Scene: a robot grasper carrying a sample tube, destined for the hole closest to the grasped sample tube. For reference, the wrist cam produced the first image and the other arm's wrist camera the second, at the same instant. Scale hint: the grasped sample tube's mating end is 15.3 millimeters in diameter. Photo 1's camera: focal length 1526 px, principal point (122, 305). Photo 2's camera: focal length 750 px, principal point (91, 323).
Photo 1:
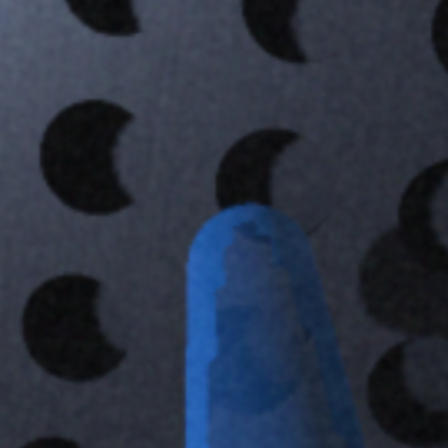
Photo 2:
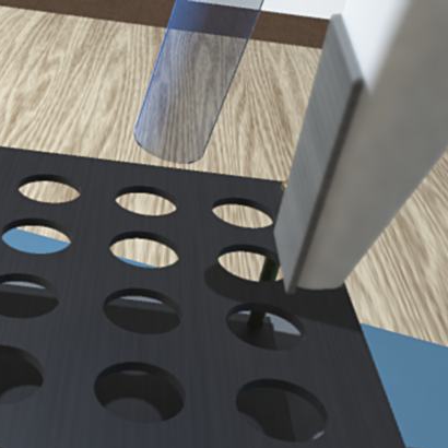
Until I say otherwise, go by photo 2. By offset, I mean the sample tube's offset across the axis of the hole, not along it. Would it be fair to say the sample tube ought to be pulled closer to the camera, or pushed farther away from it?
pushed

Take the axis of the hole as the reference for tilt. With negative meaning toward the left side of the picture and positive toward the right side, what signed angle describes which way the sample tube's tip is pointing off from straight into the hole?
-10°

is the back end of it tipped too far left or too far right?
right

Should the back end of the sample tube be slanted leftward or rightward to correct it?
It should be slanted leftward.

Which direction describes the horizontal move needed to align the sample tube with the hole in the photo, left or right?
Left

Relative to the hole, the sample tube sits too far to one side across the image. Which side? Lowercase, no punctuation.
right

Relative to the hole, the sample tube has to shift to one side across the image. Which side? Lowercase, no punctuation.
left
